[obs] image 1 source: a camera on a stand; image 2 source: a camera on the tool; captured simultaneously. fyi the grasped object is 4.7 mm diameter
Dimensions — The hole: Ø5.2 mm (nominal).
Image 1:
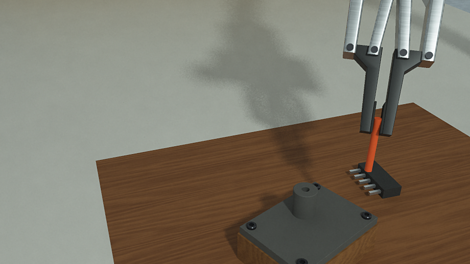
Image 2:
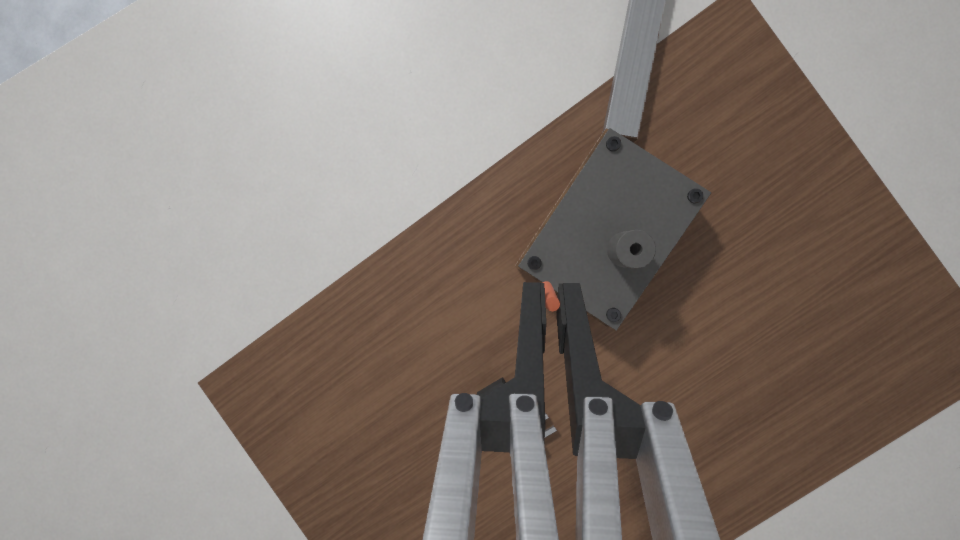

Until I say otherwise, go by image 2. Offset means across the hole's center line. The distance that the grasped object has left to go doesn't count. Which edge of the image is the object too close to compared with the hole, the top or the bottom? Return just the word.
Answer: bottom
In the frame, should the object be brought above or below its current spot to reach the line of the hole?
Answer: Above
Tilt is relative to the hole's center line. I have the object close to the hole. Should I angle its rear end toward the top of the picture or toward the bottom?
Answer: Top
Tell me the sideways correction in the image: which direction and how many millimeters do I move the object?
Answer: Right, 38.5 mm
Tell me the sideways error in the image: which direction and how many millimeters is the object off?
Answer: Left, 38.5 mm
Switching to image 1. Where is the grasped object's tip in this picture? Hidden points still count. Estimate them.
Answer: [368, 170]
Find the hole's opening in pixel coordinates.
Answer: [305, 189]
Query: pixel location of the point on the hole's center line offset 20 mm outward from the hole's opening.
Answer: [307, 164]
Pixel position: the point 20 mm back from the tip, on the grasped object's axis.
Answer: [373, 143]
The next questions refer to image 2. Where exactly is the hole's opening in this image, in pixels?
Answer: [636, 249]
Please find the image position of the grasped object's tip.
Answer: [546, 287]
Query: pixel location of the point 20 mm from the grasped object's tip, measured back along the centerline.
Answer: [549, 295]
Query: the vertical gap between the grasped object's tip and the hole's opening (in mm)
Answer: 12.0
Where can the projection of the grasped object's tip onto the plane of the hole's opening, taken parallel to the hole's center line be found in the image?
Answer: [544, 284]
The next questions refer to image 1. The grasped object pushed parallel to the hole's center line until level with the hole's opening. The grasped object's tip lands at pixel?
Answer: [365, 185]
